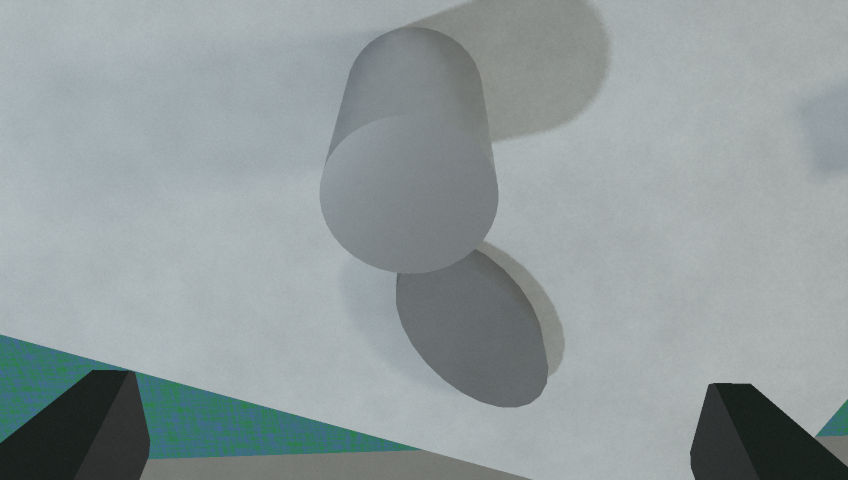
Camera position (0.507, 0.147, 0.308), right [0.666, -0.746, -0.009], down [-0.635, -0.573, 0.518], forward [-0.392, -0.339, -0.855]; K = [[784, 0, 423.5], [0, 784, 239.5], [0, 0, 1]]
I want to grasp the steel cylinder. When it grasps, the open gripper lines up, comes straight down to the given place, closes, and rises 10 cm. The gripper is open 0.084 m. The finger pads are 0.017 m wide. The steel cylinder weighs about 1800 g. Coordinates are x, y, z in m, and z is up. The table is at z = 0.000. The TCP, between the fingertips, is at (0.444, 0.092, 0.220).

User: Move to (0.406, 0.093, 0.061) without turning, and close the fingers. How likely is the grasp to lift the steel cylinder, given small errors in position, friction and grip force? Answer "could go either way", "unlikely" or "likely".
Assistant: unlikely

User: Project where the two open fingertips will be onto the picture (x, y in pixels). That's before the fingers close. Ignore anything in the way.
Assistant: (228, 138) and (473, 143)
